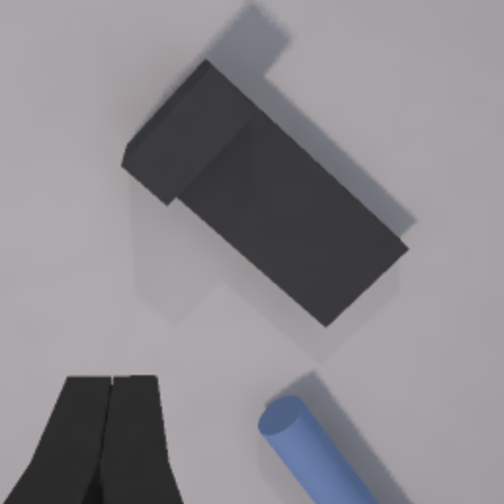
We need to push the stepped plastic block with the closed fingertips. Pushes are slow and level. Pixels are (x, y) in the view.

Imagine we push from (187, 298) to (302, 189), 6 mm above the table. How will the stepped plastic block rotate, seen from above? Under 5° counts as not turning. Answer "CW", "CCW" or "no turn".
CCW
